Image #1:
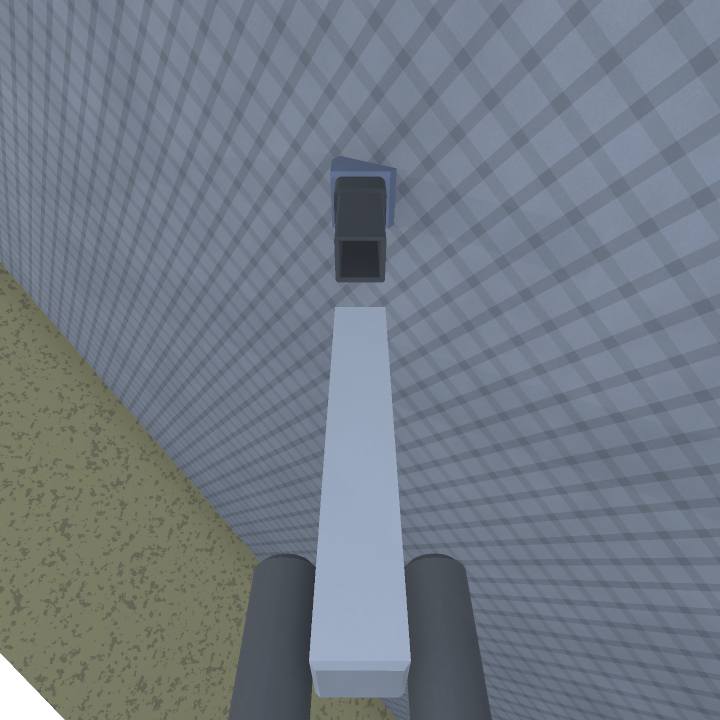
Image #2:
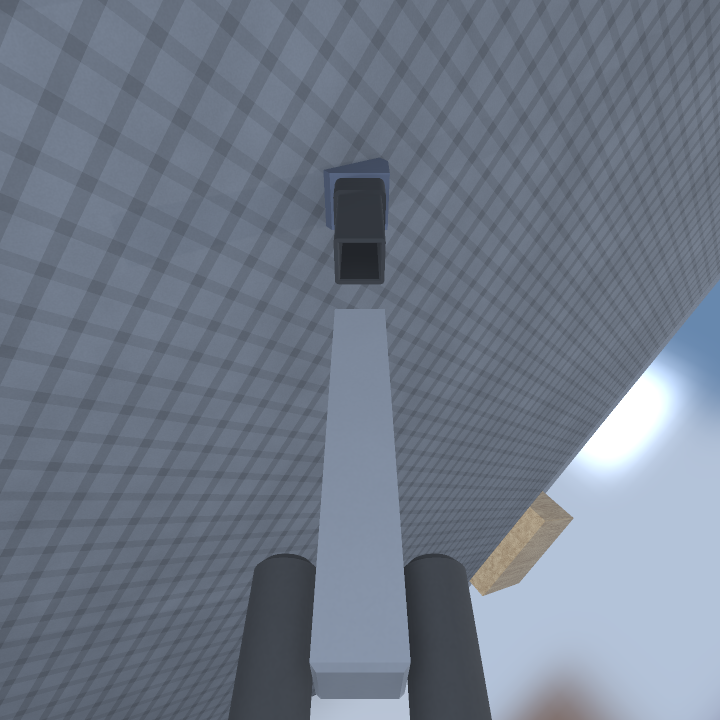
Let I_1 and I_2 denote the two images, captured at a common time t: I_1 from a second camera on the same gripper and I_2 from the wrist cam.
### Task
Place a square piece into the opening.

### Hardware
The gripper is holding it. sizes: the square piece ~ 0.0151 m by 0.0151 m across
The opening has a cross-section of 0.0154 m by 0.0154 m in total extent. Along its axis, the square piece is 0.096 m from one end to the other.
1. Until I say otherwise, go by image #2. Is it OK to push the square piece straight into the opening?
Yes. It's lined up and straight, so guide it straight in.
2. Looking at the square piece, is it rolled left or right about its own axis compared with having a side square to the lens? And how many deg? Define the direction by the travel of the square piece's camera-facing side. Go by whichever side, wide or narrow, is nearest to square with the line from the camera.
0°
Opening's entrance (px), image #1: (360, 260)
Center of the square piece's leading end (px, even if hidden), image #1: (360, 325)
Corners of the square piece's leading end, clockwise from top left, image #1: (338, 307), (381, 307), (380, 341), (339, 341)
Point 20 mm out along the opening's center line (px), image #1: (360, 288)
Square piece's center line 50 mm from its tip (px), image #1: (360, 451)
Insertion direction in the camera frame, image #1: [0.00, -0.64, 0.76]
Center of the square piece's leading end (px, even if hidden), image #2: (359, 327)
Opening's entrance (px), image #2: (359, 262)
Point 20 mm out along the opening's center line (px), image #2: (359, 289)
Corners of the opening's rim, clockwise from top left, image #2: (338, 243), (380, 243), (379, 279), (340, 279)
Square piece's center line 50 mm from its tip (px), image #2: (359, 453)
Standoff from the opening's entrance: 42 mm
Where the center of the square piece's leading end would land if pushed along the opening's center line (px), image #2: (359, 262)
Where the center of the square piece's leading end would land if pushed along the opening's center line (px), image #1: (360, 260)
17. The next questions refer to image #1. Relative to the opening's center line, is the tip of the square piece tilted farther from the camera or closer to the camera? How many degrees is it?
0°
